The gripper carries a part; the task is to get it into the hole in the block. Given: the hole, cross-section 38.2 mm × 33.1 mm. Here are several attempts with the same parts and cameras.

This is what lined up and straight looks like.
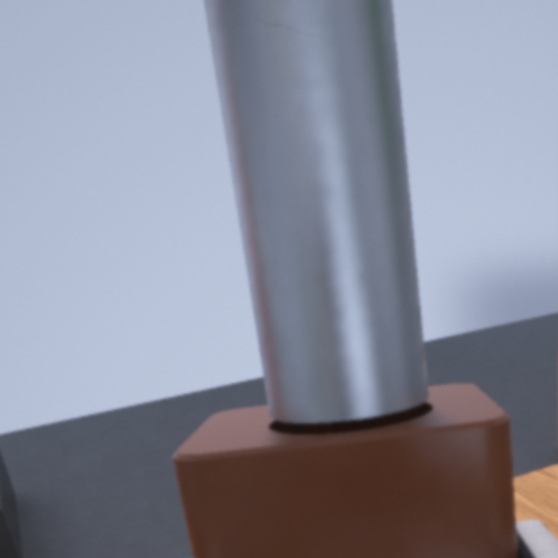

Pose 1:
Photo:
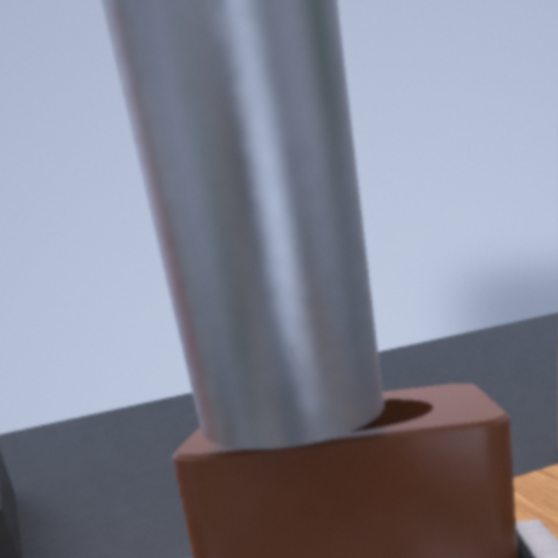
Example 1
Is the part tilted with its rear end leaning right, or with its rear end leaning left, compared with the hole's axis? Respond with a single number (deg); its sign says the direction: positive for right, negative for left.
-1
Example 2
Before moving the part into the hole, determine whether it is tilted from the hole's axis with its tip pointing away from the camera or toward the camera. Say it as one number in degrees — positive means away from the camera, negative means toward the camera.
8
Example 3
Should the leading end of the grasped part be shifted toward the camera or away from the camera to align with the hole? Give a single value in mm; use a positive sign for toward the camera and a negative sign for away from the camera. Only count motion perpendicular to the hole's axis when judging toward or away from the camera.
-18
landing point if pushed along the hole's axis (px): (297, 440)

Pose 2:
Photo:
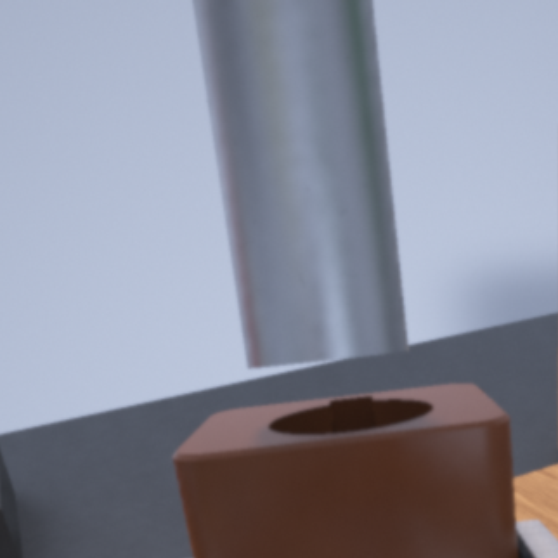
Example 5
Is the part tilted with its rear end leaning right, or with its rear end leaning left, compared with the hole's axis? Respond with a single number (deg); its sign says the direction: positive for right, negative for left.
0
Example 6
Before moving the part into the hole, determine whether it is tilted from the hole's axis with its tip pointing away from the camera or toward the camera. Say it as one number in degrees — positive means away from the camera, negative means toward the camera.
-5
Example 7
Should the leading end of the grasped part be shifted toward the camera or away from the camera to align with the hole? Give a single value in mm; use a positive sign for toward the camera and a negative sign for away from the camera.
1
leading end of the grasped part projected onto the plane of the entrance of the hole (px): (336, 415)

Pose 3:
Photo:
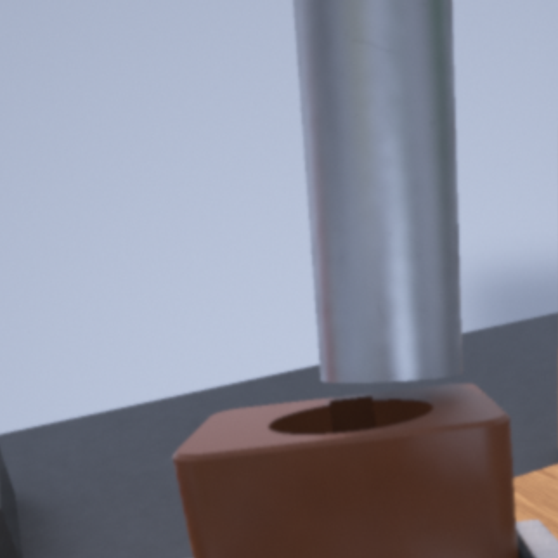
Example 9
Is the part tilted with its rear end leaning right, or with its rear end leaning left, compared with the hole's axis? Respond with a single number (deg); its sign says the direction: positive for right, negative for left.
3
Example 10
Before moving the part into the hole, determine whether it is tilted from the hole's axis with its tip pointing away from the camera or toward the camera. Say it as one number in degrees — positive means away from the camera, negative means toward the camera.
-4
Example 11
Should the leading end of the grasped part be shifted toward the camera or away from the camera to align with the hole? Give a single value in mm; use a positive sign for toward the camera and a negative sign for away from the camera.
20
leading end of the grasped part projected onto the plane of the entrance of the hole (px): (393, 394)
